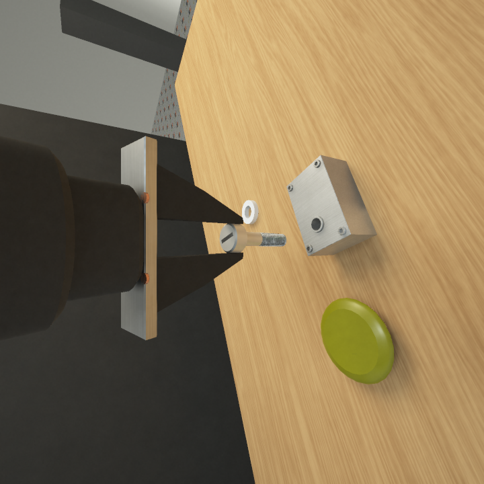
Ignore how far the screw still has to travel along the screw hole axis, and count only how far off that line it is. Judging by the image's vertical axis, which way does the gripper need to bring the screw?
Up
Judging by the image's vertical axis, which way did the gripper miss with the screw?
Down
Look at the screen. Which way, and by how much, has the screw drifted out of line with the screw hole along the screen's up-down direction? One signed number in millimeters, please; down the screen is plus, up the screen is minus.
+14 mm
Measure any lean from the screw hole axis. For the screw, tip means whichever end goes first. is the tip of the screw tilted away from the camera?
yes
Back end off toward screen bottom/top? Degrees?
Toward screen top, 2°
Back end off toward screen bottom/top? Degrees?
Toward screen top, 2°
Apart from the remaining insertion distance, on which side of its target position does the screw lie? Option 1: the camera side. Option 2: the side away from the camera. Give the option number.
1
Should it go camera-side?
No.
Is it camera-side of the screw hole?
Yes.
